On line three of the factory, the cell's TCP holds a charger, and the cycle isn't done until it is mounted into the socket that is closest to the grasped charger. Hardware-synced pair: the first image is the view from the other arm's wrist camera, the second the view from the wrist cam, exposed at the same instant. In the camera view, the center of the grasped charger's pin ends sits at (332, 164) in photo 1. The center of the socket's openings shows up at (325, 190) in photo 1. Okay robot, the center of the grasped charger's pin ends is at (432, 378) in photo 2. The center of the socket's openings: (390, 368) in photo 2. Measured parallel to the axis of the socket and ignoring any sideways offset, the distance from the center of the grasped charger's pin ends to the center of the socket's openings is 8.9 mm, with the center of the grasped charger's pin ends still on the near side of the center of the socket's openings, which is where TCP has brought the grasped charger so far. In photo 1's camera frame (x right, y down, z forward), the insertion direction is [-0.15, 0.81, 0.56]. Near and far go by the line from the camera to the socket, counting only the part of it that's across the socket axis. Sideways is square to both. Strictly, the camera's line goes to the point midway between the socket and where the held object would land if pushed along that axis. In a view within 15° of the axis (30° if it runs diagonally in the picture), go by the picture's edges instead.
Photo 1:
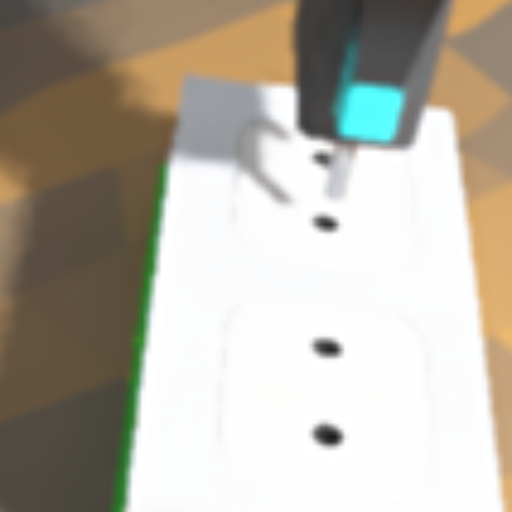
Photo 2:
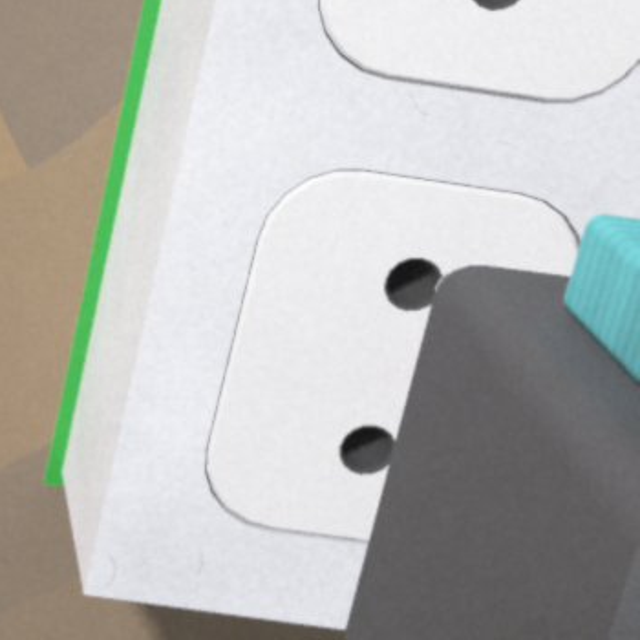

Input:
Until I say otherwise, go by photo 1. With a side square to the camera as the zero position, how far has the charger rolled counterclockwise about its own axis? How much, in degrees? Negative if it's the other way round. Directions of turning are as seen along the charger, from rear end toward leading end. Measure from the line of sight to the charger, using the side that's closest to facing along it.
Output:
9
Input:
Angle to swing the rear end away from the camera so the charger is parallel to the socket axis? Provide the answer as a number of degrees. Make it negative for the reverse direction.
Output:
0
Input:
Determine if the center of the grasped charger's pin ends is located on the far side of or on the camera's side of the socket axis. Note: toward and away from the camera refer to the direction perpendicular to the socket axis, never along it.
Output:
camera's side
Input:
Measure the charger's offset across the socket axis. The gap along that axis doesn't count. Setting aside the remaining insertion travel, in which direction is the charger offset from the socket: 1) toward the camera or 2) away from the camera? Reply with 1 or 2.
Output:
1
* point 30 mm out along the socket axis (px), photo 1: (356, 53)
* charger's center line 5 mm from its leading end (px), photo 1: (337, 141)
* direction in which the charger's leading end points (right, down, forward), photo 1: [-0.15, 0.81, 0.56]
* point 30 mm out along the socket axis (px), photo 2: (499, 539)
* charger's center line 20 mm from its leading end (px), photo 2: (511, 493)
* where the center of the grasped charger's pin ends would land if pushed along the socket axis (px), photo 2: (403, 336)
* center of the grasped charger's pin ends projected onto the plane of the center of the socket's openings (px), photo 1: (323, 203)
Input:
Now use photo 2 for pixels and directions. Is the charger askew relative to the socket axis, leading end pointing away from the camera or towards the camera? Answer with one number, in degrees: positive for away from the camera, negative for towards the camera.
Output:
0
